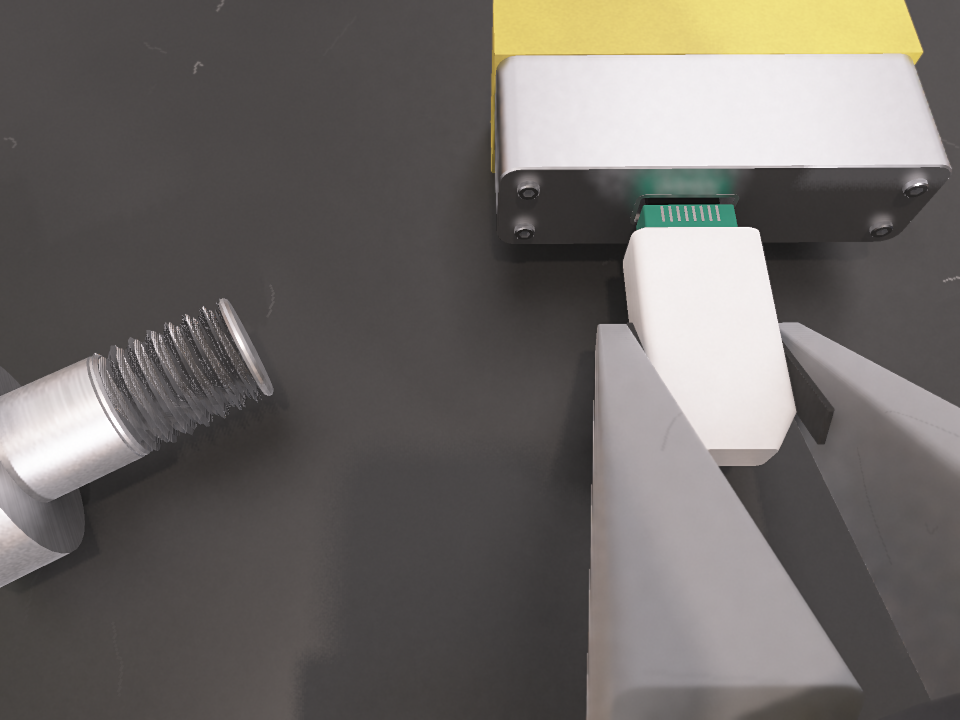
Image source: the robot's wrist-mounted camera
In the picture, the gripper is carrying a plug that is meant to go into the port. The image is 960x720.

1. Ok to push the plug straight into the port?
Yes. It's lined up and straight, so guide it straight in.

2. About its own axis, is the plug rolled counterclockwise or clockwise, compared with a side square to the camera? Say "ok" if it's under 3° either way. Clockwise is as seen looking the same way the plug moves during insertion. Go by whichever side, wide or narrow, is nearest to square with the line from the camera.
clockwise

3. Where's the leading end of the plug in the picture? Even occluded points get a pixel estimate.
(683, 215)

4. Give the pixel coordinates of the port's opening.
(683, 209)

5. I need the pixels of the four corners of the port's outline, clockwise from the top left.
(641, 197), (735, 196), (723, 221), (633, 222)

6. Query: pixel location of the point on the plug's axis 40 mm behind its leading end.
(713, 409)

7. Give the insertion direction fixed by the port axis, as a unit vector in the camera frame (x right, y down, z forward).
[-0.01, -0.90, 0.43]

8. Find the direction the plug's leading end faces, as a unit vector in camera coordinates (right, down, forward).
[-0.01, -0.90, 0.43]

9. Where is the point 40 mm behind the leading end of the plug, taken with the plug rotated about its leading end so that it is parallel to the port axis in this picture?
(714, 409)

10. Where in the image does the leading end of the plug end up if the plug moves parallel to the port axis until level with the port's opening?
(683, 210)

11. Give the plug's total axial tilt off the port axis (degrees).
0.1°
